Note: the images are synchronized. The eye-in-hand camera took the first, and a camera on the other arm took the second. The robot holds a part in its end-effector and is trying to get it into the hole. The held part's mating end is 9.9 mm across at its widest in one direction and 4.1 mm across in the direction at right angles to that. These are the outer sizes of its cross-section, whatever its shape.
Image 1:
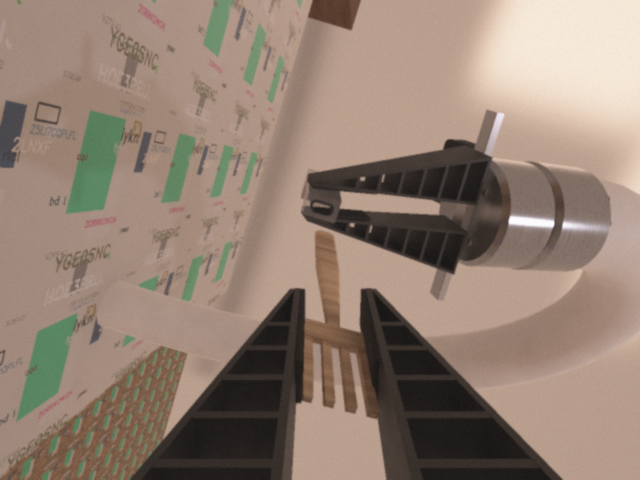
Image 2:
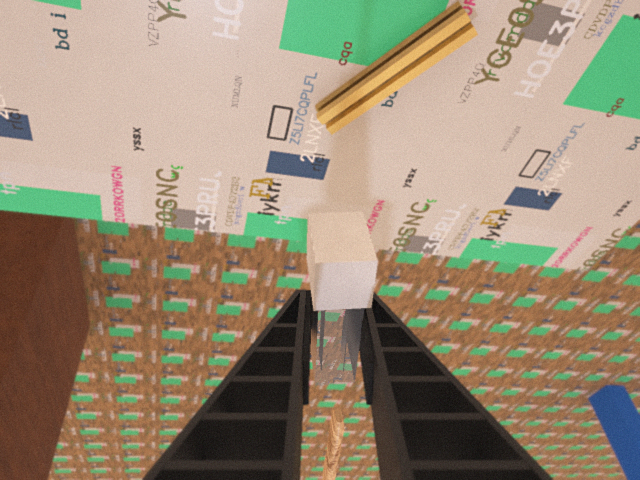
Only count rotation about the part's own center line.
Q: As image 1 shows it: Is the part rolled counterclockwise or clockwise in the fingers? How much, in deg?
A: 17 deg clockwise

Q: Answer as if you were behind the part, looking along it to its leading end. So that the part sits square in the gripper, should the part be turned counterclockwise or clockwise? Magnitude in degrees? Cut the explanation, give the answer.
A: 17 deg counterclockwise

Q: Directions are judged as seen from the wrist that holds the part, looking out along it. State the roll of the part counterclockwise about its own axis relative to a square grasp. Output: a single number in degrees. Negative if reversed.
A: -17

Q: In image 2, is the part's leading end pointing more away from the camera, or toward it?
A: toward

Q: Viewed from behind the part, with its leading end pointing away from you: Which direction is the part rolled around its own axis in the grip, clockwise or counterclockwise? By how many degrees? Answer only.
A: 17 deg clockwise
